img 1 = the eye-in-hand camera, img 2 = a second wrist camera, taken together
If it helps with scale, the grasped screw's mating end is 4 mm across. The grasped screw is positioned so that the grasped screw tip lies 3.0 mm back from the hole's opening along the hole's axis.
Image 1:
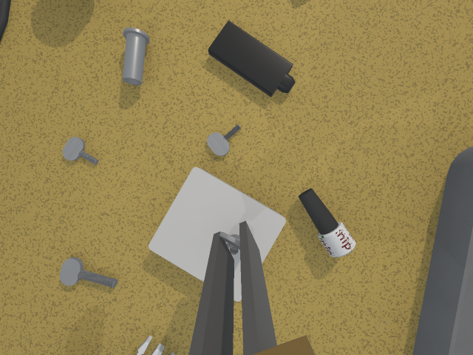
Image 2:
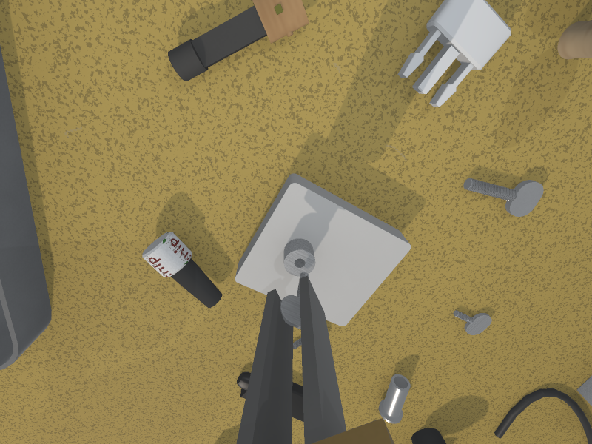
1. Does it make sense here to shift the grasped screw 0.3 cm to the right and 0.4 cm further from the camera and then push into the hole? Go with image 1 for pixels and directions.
Not yet. Swing the grasped screw's tail end 7 degrees to the left and 19 degrees further from the camera, pivoting on its leading end. Then make that move, and guide it straight in.
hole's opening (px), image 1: (233, 250)
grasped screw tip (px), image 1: (230, 244)
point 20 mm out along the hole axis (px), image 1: (232, 261)
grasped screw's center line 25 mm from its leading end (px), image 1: (236, 241)
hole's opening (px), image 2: (299, 263)
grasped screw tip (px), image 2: (304, 274)
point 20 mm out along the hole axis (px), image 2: (302, 291)
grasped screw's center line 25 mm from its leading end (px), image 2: (296, 325)
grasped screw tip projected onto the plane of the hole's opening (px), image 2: (304, 270)
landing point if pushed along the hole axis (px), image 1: (230, 243)
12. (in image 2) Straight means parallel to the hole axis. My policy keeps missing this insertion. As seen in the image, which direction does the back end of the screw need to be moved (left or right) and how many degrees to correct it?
Right, 12 degrees
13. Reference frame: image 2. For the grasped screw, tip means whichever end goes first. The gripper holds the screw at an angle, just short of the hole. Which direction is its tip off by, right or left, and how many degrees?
Right, 12 degrees
